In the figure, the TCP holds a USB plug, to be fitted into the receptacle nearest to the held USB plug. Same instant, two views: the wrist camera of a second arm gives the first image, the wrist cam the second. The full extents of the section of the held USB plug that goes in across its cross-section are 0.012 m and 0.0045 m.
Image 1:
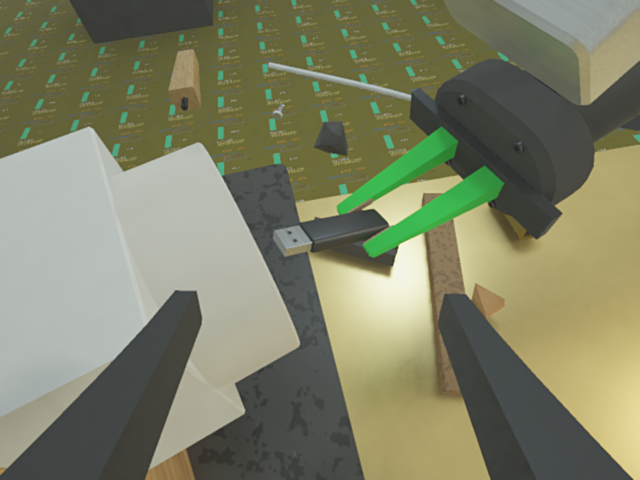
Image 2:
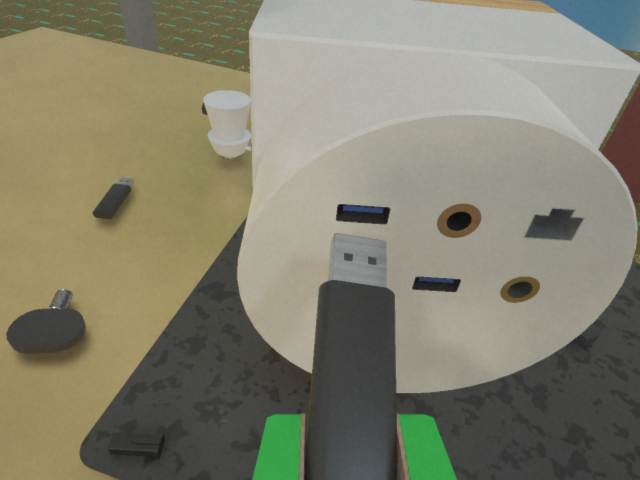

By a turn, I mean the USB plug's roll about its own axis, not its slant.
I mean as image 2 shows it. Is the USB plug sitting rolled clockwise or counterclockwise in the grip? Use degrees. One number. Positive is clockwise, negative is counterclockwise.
+11
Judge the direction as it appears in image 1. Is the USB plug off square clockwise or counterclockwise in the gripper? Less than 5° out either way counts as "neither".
counterclockwise
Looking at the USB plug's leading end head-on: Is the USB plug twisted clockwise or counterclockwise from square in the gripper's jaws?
counterclockwise
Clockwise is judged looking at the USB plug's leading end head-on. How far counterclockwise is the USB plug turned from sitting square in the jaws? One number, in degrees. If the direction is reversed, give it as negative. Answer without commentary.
+11
